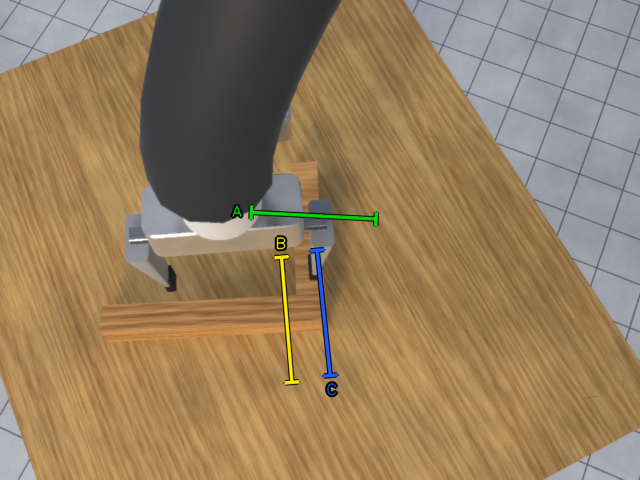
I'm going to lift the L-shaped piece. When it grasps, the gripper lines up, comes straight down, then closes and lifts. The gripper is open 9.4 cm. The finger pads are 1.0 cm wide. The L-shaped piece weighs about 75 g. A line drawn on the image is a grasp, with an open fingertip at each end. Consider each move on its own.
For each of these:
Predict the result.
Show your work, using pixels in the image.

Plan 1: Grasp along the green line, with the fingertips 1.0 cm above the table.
Open fingertips: (251, 212) and (376, 219)
Way in: clear.
The fingers overlap it by 1.4 cm from their tips.
Width at the pads: 2.0 cm
Once gripped, the pads press on it head-on.
Weight: about 75 g
Center of mass: (253, 282), 6.7 cm horizontally from the middle of where it's gripped
The pads can hold that.
Answer: It's held firmly, and lifts cleanly.

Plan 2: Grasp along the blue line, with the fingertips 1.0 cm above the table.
Open fingertips: (317, 250) and (330, 375)
Way in: a finger hits the L-shaped piece at (308, 236).
Answer: A finger hits the L-shaped piece on the way in.
